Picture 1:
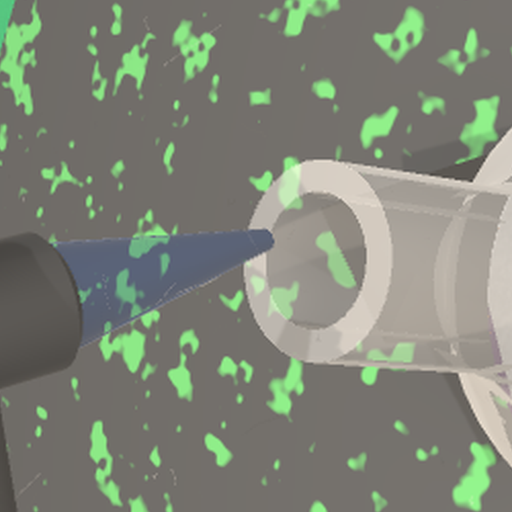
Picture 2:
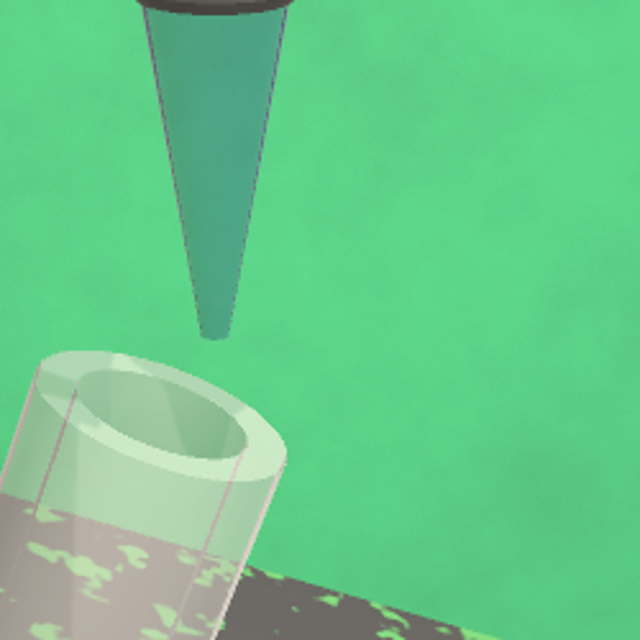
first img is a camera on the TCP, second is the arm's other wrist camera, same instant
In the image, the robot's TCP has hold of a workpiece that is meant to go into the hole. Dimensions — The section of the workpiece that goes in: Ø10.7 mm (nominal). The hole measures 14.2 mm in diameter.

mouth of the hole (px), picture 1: [314, 260]
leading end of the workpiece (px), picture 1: [267, 239]
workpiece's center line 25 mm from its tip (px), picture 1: [54, 297]
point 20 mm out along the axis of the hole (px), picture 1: [166, 243]
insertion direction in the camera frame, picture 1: [0.83, 0.15, 0.53]
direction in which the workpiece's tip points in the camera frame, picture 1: [0.88, -0.17, 0.44]
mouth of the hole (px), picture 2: [162, 413]
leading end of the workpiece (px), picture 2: [215, 335]
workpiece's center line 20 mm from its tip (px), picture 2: [215, 74]
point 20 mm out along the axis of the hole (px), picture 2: [249, 177]
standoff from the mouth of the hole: 7.5 mm
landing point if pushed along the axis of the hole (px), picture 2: [183, 420]
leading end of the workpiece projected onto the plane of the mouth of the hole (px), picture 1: [320, 245]
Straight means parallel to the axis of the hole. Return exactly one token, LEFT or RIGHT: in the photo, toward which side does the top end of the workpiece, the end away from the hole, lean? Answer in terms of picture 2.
LEFT
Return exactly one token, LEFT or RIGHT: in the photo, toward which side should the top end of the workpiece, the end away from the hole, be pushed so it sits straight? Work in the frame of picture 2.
RIGHT
